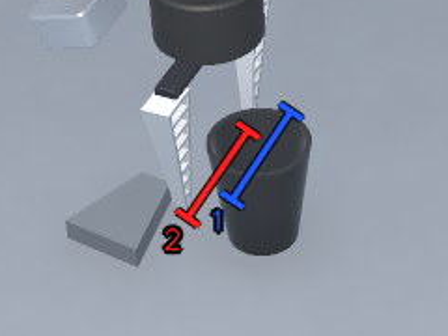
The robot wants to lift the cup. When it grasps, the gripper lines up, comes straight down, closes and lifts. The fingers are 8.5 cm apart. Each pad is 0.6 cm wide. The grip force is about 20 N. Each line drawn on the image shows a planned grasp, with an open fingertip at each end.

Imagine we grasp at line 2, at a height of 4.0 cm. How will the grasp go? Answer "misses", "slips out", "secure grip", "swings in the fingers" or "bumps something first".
slips out
